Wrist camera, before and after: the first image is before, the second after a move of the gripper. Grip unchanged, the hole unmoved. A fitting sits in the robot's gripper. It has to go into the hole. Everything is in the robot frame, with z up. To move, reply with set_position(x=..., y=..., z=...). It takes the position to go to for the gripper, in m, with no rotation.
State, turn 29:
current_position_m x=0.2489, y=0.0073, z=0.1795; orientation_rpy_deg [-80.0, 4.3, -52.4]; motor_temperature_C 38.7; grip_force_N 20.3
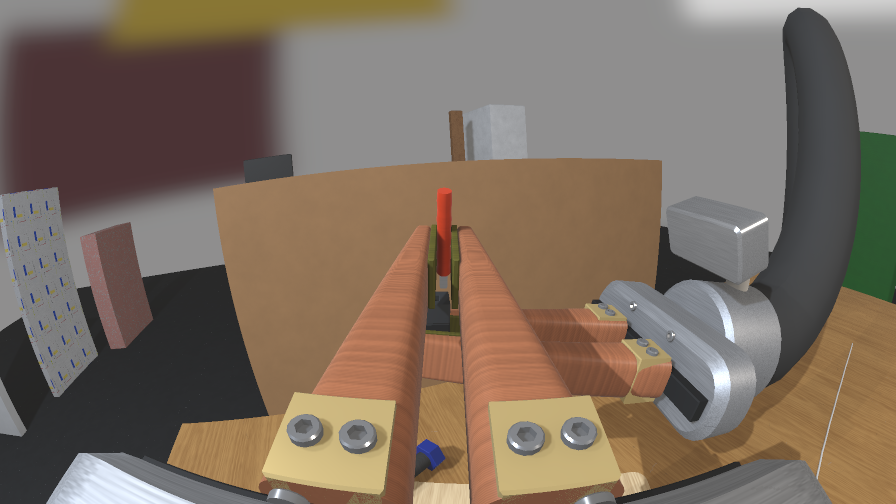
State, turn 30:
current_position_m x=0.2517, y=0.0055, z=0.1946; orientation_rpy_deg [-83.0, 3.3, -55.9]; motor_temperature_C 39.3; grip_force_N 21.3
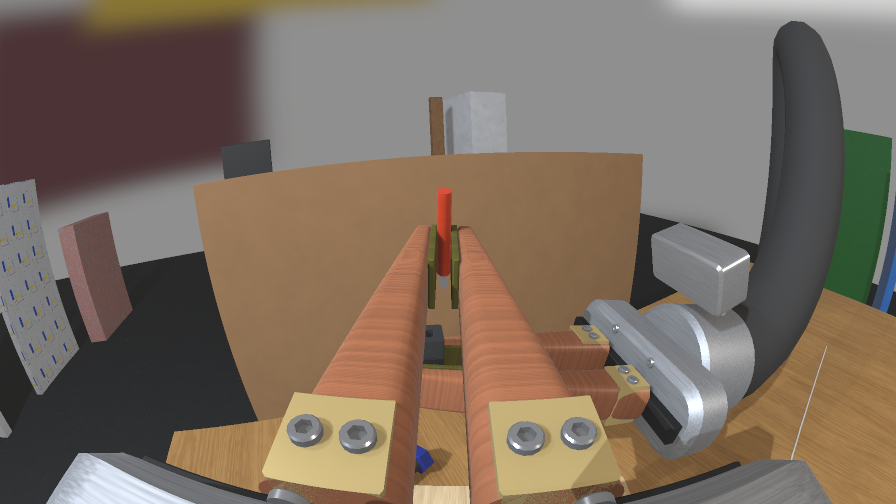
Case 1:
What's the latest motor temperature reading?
39.3 C
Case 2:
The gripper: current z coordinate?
0.1946 m
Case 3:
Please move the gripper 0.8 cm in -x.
set_position(x=0.2437, y=0.0055, z=0.1946)
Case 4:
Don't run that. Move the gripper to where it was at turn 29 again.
set_position(x=0.2489, y=0.0073, z=0.1795)
